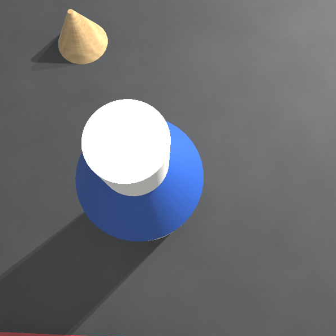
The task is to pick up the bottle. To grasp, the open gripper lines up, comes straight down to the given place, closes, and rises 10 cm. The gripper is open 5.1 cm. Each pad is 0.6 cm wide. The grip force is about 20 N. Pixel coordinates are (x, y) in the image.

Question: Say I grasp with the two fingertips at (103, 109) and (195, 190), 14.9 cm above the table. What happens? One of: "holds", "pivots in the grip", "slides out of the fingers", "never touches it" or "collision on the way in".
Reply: holds
